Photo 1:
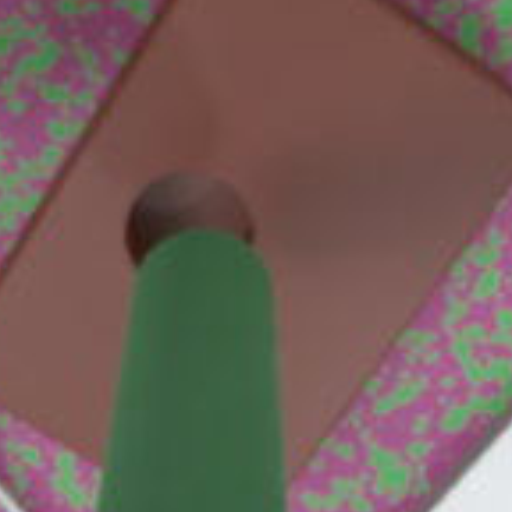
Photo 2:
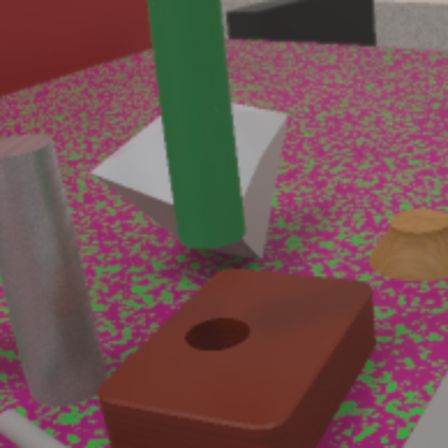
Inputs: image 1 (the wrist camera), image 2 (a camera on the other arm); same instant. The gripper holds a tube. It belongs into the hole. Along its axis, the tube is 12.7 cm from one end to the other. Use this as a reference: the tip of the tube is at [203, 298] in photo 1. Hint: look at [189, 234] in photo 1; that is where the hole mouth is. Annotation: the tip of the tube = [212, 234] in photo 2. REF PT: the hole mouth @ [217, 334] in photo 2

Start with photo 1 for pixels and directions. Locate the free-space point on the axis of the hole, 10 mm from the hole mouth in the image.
[187, 253]
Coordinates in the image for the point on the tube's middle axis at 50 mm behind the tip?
[196, 432]
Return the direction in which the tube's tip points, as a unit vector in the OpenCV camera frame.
[0.00, -0.47, 0.89]
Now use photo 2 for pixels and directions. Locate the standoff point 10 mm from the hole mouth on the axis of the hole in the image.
[212, 303]
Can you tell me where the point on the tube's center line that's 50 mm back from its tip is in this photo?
[190, 57]
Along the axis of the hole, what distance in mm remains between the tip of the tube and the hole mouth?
31.3 mm
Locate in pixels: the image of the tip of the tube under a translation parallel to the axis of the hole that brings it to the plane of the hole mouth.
[226, 332]
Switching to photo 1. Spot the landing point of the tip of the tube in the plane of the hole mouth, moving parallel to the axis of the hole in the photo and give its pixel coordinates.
[206, 236]
